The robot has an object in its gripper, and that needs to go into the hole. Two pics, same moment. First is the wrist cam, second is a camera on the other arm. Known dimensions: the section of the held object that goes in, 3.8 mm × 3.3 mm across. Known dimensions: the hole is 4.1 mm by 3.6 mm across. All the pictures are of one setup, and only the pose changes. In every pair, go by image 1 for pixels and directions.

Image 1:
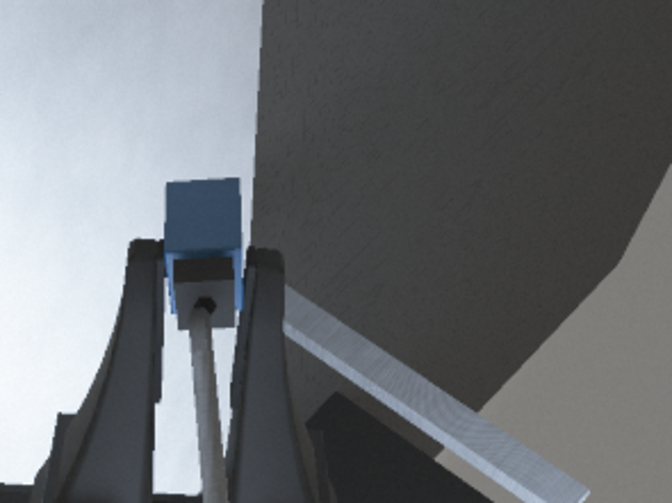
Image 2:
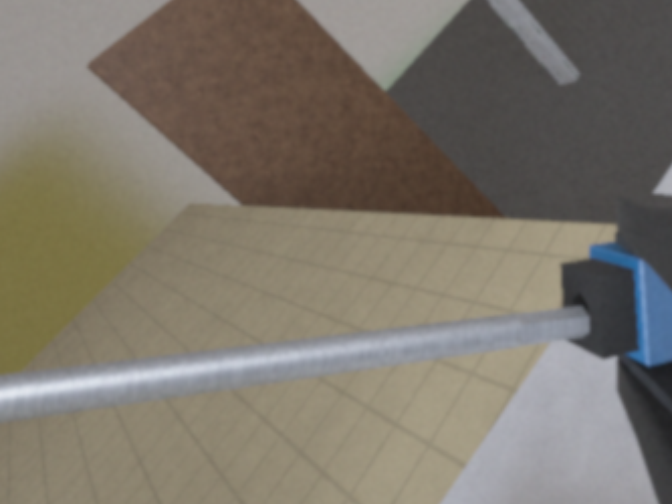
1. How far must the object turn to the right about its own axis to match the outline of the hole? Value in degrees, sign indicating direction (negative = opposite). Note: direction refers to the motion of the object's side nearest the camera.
1

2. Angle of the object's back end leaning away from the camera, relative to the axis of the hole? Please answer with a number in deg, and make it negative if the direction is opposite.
0

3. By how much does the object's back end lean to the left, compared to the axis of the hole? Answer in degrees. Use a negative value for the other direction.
-4

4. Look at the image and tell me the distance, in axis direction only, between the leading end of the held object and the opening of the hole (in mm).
0.5 mm

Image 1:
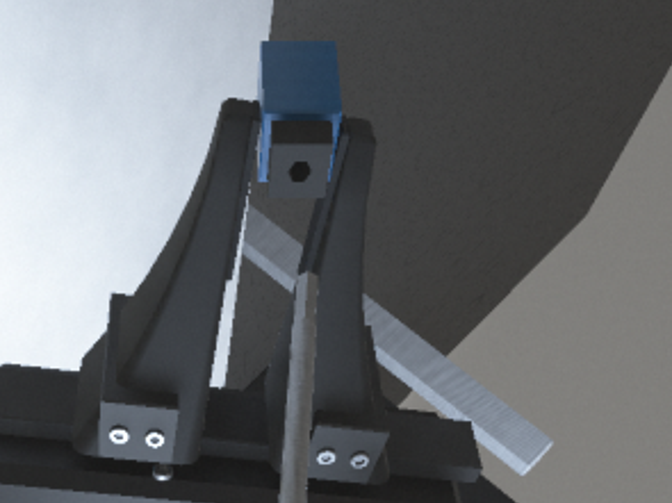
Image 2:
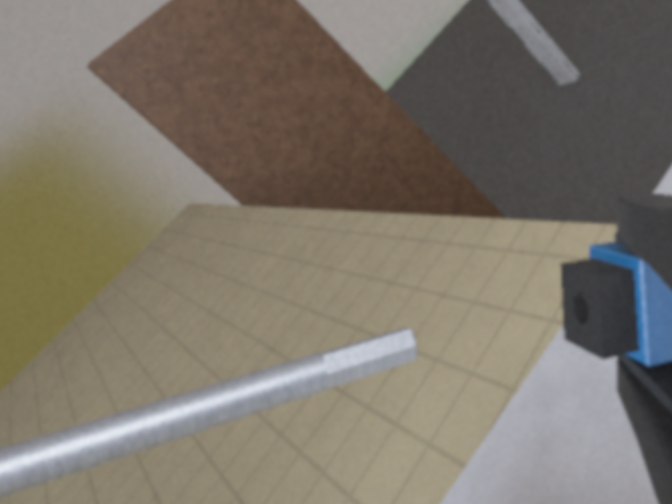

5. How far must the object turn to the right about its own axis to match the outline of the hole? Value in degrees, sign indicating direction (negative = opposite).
-23

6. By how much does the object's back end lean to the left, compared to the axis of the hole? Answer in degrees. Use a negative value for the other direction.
6

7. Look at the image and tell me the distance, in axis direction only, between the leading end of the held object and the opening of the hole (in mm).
23.4 mm

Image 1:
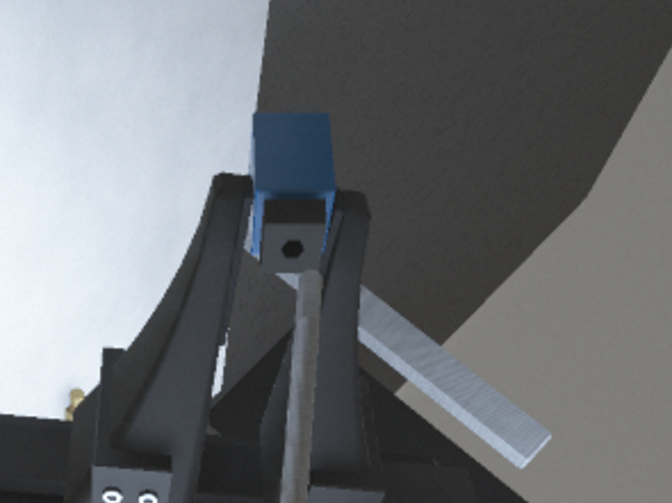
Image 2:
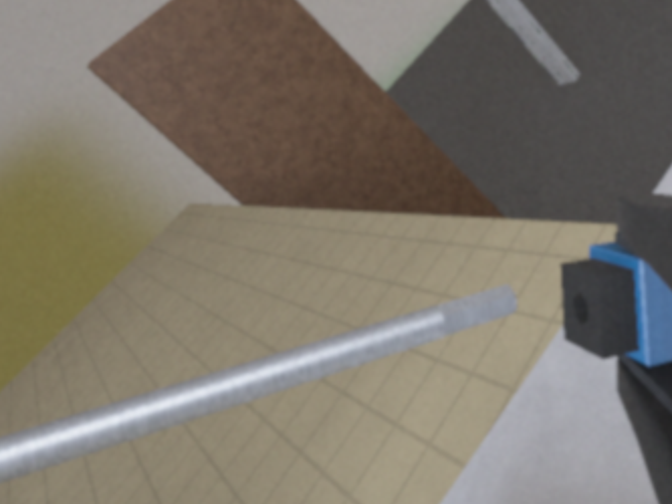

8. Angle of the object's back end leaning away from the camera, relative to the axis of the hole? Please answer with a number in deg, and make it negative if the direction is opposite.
-1

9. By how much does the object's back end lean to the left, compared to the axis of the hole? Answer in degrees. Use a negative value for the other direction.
6

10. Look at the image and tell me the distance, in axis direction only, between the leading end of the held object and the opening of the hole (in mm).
8.8 mm
